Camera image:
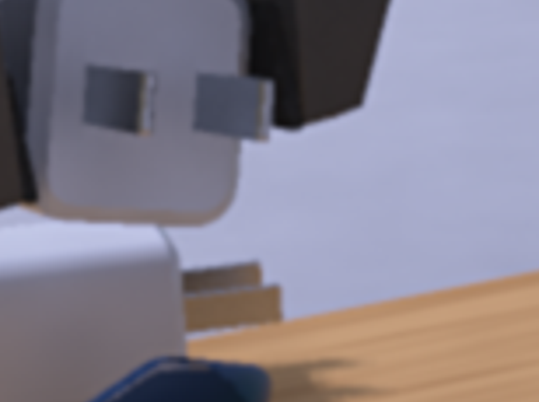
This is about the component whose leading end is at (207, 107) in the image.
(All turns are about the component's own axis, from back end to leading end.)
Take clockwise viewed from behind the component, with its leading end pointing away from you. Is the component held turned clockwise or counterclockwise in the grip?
Counterclockwise

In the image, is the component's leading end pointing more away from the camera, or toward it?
Toward

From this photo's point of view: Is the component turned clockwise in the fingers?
Yes

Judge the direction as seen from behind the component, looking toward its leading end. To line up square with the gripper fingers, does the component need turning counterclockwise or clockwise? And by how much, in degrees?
Clockwise, 18°
